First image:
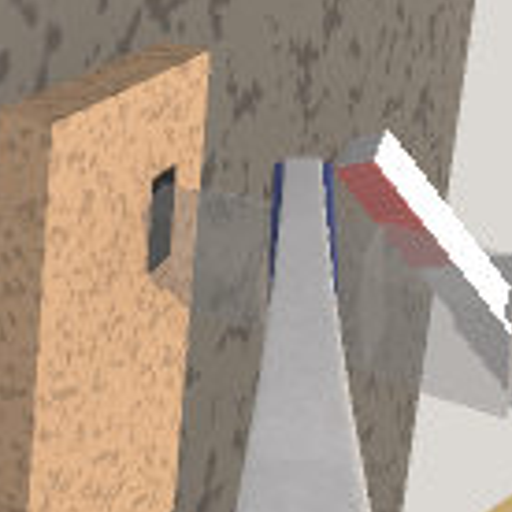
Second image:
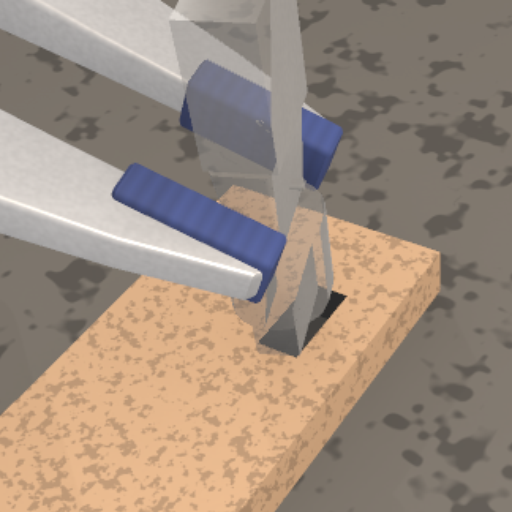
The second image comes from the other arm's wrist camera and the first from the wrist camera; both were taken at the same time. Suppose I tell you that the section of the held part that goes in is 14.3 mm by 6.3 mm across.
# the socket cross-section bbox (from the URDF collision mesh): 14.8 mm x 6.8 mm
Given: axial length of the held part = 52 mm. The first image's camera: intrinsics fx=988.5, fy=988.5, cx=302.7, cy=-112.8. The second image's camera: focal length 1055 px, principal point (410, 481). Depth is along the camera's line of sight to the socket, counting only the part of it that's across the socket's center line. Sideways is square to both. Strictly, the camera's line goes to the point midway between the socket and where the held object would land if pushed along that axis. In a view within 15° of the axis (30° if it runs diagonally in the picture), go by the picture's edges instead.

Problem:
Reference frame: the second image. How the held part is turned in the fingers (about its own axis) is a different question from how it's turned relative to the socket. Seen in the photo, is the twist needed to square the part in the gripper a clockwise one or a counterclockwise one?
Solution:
It's a clockwise twist.

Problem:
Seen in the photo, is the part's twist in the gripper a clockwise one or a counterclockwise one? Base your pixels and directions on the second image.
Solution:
It's a counterclockwise twist.

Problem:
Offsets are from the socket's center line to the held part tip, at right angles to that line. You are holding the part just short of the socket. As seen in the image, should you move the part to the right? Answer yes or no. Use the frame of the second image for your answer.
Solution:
Yes

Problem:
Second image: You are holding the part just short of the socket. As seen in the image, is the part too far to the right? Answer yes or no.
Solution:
No

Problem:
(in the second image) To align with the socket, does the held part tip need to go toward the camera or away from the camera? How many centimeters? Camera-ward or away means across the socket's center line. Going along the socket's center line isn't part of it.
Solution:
away, 0.05 cm

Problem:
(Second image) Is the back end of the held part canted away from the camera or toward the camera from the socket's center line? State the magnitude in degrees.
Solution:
0 degrees

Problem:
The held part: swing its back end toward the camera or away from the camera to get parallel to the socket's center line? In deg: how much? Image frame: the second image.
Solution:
0 degrees

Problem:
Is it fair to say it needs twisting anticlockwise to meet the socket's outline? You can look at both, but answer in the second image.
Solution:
No

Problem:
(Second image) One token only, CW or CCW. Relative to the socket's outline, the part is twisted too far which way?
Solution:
CCW

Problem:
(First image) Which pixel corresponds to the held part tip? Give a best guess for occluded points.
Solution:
(156, 233)

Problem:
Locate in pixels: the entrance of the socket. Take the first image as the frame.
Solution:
(161, 218)

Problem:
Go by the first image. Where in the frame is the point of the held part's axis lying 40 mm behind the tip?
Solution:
(423, 312)

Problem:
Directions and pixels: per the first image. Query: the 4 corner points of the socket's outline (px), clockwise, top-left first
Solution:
(153, 177), (177, 162), (169, 256), (145, 276)

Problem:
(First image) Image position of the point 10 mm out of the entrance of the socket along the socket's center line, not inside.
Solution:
(222, 235)

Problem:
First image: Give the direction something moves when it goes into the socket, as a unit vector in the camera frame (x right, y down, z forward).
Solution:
[-0.92, -0.12, 0.37]

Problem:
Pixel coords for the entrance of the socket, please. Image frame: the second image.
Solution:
(303, 319)

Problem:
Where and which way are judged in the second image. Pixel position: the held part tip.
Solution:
(289, 322)

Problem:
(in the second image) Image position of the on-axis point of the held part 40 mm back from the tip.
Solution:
(248, 79)

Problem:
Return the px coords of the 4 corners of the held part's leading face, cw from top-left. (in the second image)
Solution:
(278, 290), (317, 293), (299, 356), (259, 353)

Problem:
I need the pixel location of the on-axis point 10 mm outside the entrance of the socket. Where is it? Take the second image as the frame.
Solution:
(295, 267)

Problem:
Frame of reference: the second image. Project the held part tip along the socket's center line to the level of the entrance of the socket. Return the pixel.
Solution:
(289, 323)

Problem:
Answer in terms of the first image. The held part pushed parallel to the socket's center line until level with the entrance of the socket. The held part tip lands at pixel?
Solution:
(155, 233)
